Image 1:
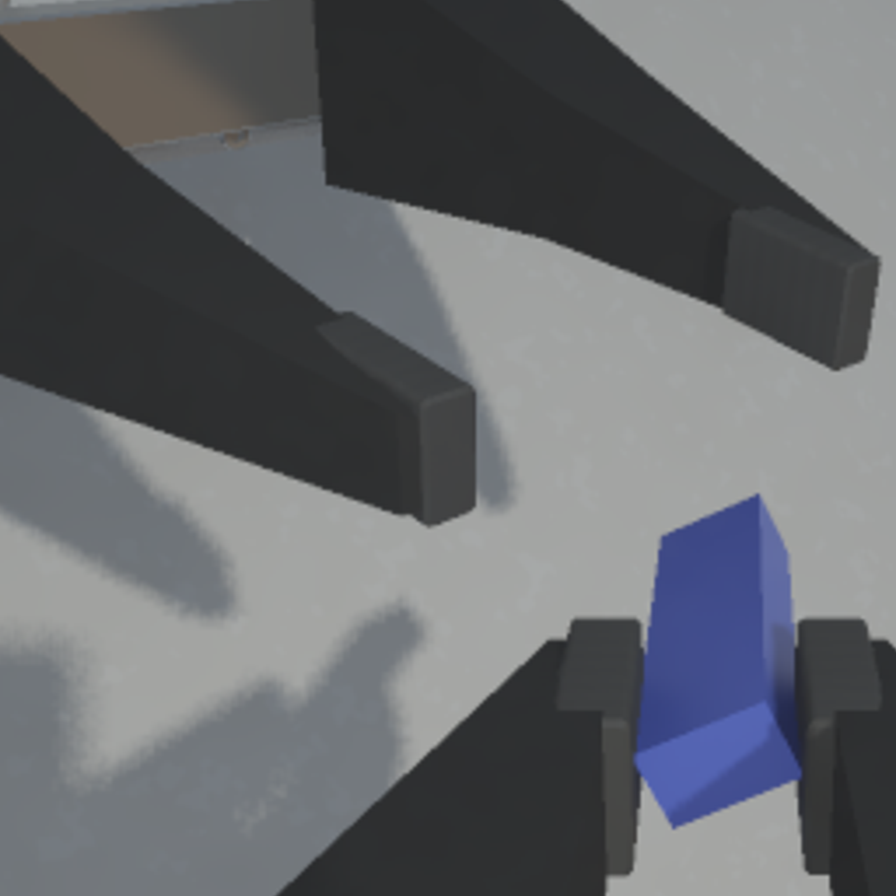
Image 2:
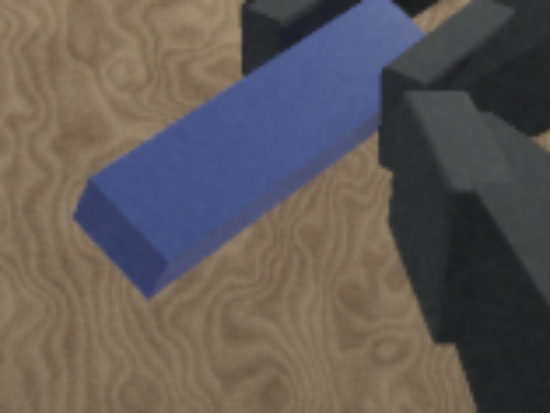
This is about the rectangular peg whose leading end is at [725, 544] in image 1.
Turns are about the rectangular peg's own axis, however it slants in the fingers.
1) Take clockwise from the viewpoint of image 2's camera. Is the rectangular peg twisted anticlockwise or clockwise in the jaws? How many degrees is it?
26 deg clockwise
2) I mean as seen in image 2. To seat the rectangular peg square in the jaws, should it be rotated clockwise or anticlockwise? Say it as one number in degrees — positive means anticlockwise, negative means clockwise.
26
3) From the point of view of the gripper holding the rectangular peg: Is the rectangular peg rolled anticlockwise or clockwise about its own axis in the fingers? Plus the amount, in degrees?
26 deg anticlockwise
